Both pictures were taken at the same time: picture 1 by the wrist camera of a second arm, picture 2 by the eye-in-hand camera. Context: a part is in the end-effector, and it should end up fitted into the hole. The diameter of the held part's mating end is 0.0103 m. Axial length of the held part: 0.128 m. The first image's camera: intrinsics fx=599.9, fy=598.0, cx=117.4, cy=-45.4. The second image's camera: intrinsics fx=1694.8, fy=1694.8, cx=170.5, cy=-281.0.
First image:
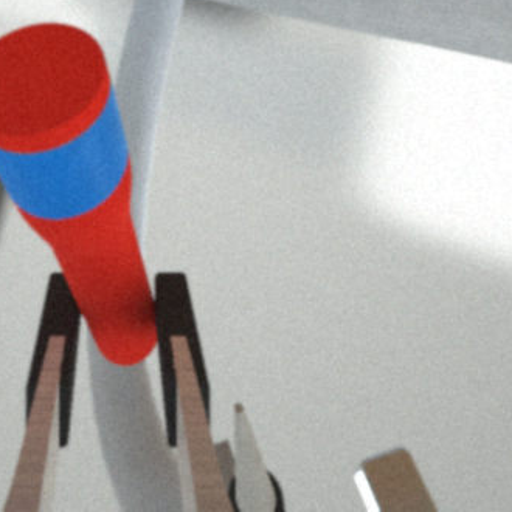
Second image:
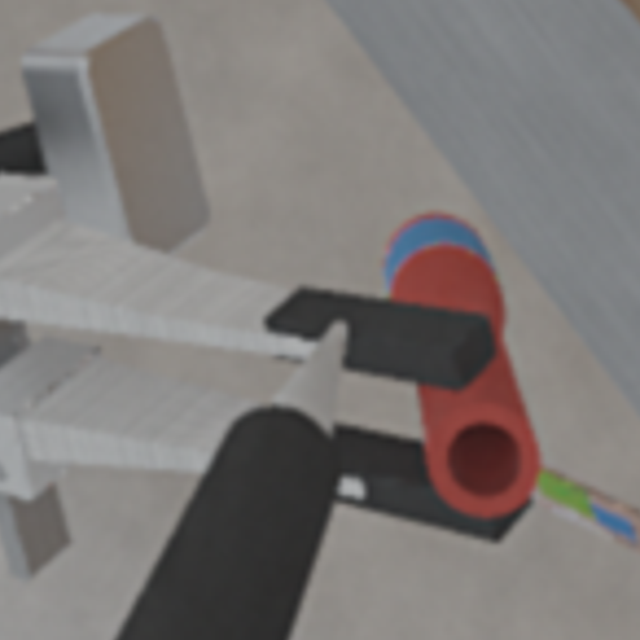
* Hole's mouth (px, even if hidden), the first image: (126, 327)
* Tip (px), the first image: (238, 407)
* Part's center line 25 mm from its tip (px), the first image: (248, 457)
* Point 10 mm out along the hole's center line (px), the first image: (132, 342)
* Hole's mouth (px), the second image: (484, 459)
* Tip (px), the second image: (339, 329)
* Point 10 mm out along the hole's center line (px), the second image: (491, 489)
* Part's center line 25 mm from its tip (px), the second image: (312, 391)
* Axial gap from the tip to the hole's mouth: 6 mm
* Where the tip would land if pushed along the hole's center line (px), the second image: (338, 315)
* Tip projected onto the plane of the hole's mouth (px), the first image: (237, 399)
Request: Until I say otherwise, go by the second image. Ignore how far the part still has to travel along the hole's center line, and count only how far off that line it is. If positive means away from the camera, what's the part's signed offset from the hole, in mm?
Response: -23 mm
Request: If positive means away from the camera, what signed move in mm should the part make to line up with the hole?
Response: +23 mm
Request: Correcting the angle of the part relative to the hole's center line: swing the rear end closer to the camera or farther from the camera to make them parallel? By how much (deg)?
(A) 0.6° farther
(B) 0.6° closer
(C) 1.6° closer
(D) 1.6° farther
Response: D
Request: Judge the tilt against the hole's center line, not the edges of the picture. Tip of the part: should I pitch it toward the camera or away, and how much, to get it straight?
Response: Toward, 1.6°
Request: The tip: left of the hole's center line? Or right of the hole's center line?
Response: Left
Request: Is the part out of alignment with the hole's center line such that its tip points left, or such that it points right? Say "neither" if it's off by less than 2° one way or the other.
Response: Right
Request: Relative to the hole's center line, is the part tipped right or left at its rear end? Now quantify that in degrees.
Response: 8.7° left
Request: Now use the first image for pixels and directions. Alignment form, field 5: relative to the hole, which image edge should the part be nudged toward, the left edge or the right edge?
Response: Left edge
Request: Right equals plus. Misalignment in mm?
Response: 21 mm
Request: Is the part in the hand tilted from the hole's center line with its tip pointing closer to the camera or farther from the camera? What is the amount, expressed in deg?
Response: 8.8° farther
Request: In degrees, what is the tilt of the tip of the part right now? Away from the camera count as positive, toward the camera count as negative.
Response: +8.8°
